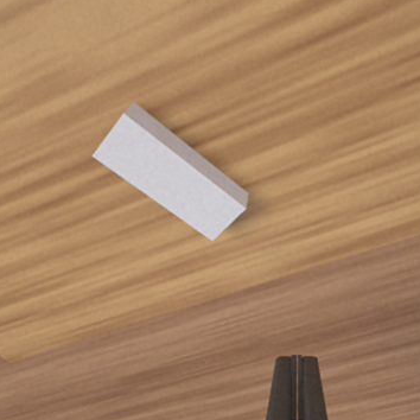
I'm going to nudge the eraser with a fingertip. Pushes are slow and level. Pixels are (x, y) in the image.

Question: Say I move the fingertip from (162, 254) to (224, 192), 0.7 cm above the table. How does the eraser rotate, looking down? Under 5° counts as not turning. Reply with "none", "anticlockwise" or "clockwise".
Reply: anticlockwise
